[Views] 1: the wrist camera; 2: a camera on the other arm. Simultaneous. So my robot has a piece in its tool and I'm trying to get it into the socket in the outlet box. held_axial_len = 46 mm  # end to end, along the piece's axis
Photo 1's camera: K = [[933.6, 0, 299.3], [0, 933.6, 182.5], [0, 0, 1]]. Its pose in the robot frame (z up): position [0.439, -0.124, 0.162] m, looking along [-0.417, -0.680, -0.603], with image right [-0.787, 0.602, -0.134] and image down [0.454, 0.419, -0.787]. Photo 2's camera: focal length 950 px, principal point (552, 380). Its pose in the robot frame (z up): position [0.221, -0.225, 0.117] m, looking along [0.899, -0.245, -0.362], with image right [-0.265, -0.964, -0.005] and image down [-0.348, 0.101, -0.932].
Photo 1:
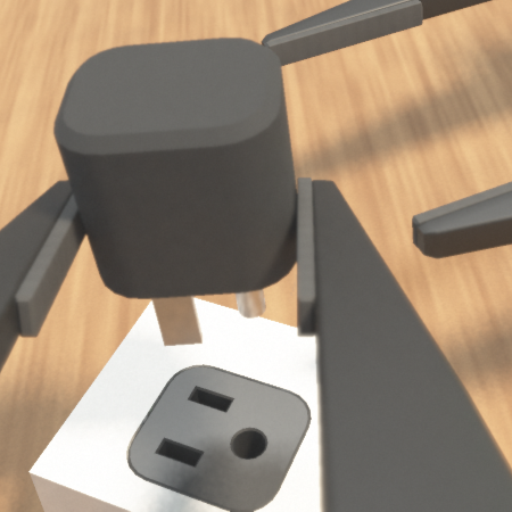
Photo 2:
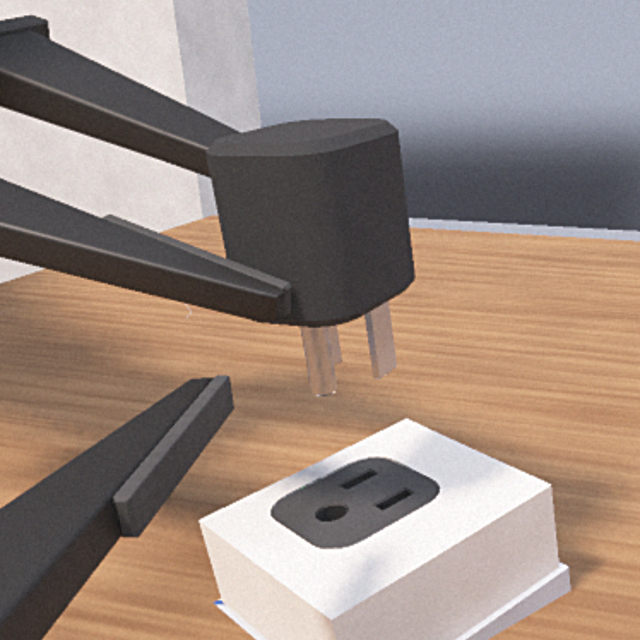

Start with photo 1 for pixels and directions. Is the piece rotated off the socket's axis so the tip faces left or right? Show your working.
Tip at (217, 312)
30 mm back along its center line: (188, 175)
If it were straight, that would be at (200, 174)
The difference has a component of 12.0 px left
At about 6.79 px/mm, that's 12.0 / 6.79 = 1.8 mm
Its tail end leans asin(1.8 / 30) = 3° that way, so its tip points right
So: Right

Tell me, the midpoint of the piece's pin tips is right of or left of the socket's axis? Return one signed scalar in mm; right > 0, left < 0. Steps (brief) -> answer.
Tip at (217, 312), socket at (220, 433)
Gap along the axis ≈ 28.5 mm
Pushed straight in, it lands at (231, 414)
Its miss has a component of 13.6 px right
Scale that way ≈ 5.39 px/mm
Offset = 13.6 / 5.39 = 2.5 mm
So: 2.5

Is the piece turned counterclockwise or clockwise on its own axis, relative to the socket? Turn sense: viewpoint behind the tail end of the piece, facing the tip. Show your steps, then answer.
Across its tip, its midline runs from (170, 315) to (266, 309)
Matched to the socket, that would run from (175, 301) to (261, 323)
So it's rolled about 22° counterclockwise
So: Counterclockwise

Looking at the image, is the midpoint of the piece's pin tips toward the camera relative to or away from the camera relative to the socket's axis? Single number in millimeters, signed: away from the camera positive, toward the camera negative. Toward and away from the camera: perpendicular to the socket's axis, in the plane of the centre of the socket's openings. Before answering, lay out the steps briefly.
Photo 1: tip at (217, 312), socket at (220, 433)
Photo 2: tip at (342, 380), socket at (355, 499)
Let g be the gap along the axis, d the offset away from photo 1's camera, and s the offset to the right in photo 1
s ≈ 2.5 mm
In photo 1 it looks 19.6 mm out along the axis: 0.58 g + 0.81 d - 0.01 s = 19.6
In photo 2 it looks 22.5 mm out along the axis: 0.86 g - 0.25 d - 0.45 s = 22.5
Solving: g = 28.6 mm, d = 3.8 mm
So: 3.8

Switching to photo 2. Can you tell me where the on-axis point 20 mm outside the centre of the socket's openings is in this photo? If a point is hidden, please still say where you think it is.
(338, 413)

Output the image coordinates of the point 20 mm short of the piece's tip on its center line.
(326, 278)

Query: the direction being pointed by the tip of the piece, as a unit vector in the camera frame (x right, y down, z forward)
[0.06, 0.92, 0.38]

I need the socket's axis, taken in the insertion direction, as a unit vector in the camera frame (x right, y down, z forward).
[0.08, 0.90, 0.43]

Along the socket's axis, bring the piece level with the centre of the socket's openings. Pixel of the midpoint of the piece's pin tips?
(367, 507)

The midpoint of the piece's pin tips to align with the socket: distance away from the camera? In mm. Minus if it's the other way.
4.0

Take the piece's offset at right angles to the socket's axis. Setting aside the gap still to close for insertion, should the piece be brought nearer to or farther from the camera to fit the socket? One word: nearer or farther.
farther
